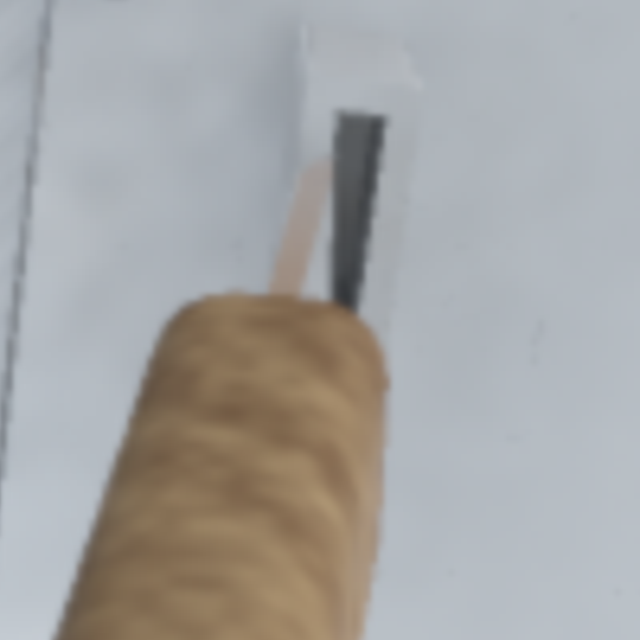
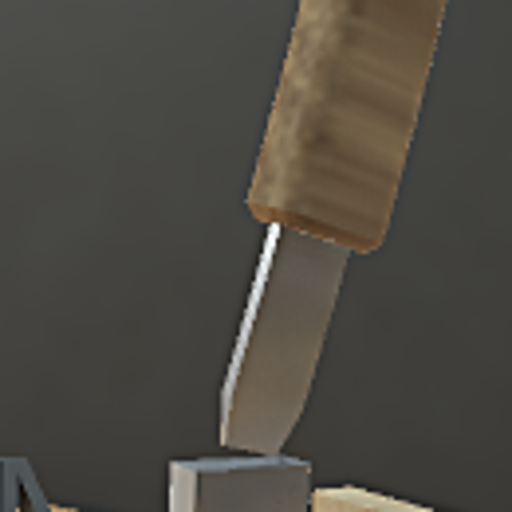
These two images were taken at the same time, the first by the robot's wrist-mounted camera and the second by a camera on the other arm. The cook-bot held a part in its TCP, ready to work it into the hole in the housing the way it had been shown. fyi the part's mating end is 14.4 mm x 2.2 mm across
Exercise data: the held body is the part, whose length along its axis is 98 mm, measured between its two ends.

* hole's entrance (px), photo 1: (346, 222)
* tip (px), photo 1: (324, 225)
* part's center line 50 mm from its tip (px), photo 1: (239, 558)
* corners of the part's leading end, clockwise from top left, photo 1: (319, 156), (334, 157), (328, 292), (314, 291)
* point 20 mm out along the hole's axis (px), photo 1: (355, 274)
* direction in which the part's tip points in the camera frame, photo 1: [0.15, -0.51, 0.84]
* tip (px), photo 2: (248, 450)
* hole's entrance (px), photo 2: (241, 463)
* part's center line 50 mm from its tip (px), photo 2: (339, 135)
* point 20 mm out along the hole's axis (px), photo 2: (247, 334)
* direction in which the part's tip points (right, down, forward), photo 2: [-0.26, 0.95, 0.16]
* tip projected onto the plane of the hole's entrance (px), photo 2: (247, 465)
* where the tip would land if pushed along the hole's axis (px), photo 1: (323, 219)
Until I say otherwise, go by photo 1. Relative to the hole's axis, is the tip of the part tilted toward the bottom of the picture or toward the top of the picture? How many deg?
up, 13 deg
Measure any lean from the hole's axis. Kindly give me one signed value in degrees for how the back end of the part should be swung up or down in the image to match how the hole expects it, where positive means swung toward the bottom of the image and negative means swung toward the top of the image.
-13°
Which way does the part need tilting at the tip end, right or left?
Left
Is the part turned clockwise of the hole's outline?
No.
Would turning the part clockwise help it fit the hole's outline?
Yes.
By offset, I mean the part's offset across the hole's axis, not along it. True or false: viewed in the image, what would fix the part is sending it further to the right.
True
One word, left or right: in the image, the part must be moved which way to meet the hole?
right
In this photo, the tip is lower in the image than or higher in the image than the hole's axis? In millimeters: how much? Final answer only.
higher, 0.2 mm
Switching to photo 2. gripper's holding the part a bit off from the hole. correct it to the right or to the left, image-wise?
to the left
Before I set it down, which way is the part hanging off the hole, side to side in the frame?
Right
